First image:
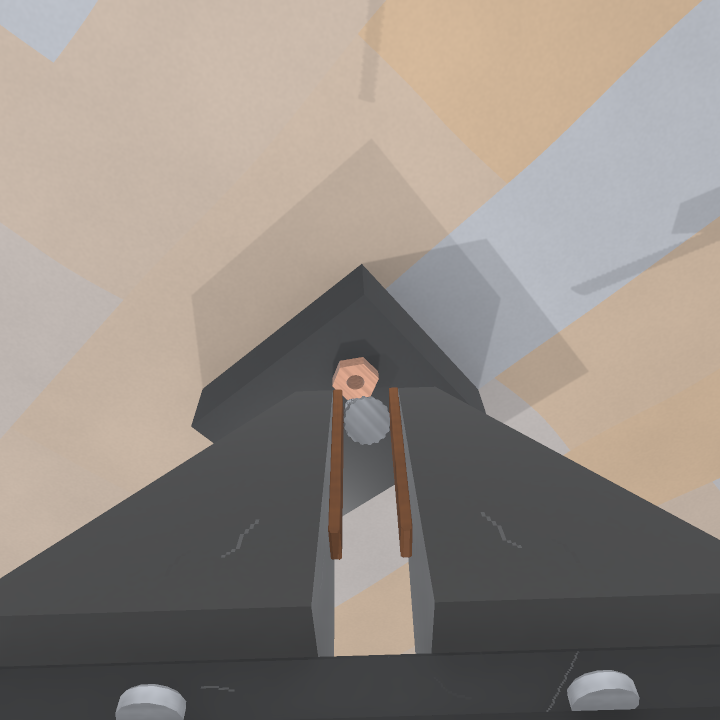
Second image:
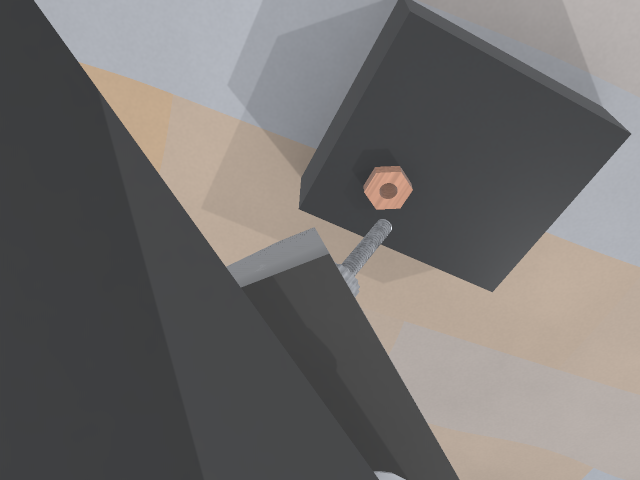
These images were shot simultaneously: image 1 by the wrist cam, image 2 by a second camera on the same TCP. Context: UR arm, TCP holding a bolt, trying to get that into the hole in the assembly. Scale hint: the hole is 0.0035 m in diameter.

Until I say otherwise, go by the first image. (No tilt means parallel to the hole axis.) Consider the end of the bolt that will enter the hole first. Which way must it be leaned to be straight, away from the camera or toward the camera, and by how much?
Toward the camera, 31.2°
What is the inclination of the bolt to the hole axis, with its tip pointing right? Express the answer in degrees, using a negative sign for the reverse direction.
-7.0
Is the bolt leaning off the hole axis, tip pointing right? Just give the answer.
no
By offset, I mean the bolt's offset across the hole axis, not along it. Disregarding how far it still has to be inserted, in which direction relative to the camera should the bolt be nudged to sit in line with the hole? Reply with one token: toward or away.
away
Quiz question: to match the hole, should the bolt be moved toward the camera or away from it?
Away from it
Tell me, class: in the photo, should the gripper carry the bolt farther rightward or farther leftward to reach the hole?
It should carry it farther rightward.
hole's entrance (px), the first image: [355, 382]
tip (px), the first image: [352, 406]
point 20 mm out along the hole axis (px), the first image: [358, 453]
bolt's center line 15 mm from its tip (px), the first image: [364, 418]
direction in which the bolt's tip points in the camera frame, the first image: [-0.14, -0.05, 0.99]
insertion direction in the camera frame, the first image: [-0.03, -0.56, 0.83]
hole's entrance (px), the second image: [388, 191]
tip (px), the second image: [384, 225]
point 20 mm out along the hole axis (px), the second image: [399, 253]
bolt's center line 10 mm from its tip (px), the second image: [357, 258]
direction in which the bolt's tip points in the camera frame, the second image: [0.53, -0.57, 0.64]
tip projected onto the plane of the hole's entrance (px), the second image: [380, 197]
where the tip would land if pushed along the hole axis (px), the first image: [351, 374]
